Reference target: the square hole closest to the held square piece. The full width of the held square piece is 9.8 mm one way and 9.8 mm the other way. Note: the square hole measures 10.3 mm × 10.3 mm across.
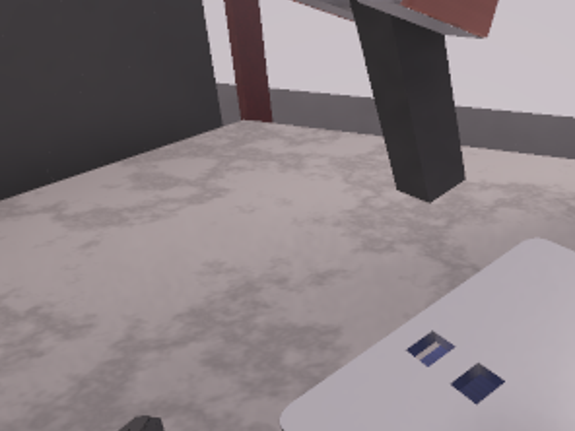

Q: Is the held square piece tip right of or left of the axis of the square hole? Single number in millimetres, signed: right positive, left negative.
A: -2

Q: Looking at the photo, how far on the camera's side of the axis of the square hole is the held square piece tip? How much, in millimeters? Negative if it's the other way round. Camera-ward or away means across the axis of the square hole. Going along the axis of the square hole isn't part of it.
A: -5
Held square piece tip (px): (431, 185)
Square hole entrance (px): (477, 382)
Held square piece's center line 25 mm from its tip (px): (404, 50)
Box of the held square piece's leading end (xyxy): [397, 168, 466, 204]
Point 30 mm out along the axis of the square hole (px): (461, 294)

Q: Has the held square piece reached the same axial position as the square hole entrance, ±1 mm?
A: No
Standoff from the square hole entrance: 55 mm
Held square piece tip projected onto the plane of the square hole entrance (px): (467, 370)
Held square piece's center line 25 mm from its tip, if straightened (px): (404, 50)
